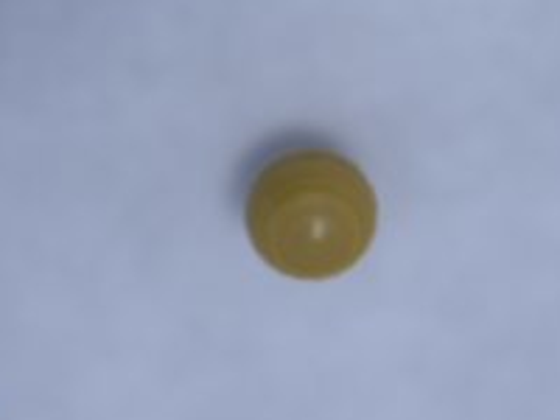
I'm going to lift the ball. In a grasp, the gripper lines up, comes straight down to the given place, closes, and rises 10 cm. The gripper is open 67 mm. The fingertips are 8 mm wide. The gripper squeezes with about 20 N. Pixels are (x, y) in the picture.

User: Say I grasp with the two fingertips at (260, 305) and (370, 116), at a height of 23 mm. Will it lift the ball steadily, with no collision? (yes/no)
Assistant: yes
